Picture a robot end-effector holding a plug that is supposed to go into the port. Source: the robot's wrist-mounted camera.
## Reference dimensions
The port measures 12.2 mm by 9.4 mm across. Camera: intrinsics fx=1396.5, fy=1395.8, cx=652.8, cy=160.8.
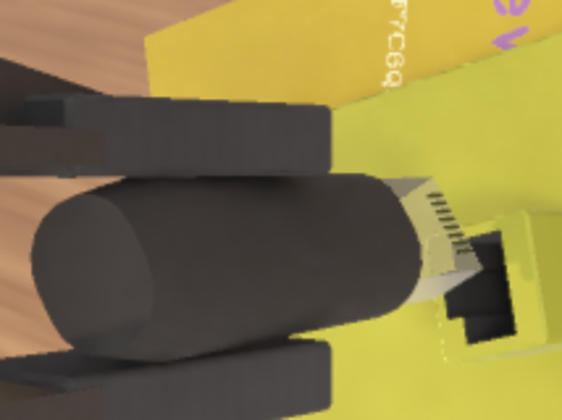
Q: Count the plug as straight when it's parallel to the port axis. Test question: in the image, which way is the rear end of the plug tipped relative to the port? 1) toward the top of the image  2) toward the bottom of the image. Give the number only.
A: 2
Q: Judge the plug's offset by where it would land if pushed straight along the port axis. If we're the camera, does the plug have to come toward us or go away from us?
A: toward us
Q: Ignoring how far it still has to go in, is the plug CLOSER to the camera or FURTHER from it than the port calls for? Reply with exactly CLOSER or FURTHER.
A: FURTHER
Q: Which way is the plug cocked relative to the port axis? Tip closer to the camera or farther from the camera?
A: Farther
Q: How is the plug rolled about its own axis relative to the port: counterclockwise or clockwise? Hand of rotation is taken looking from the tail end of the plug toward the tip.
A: Counterclockwise
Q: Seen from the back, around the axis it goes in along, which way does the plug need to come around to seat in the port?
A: Clockwise
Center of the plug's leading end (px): [436, 237]
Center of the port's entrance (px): [483, 287]
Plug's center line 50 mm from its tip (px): [124, 271]
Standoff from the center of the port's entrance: 8.0 mm
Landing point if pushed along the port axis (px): [479, 238]
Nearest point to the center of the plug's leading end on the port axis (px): [440, 288]
